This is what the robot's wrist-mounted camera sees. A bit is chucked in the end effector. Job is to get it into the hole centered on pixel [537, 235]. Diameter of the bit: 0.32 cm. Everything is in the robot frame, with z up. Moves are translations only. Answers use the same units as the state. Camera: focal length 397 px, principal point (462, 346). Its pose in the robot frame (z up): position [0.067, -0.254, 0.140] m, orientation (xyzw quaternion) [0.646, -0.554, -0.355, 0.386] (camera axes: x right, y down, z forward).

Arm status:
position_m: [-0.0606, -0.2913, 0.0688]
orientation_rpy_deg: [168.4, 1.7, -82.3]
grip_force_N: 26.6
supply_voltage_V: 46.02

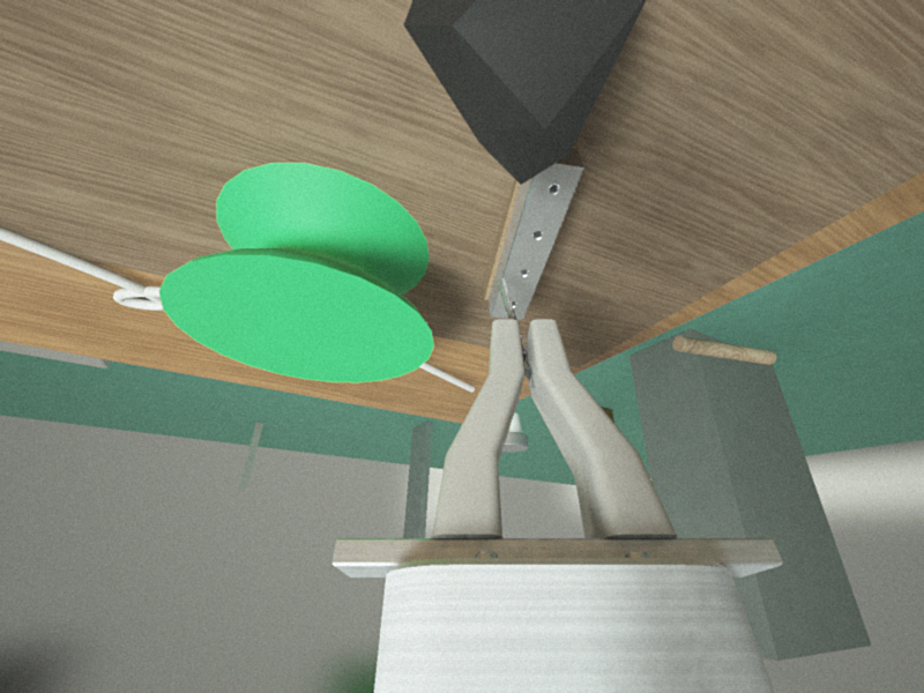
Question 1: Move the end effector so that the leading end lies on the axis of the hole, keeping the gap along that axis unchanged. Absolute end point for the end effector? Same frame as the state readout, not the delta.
[-0.0457, -0.3047, 0.0657]
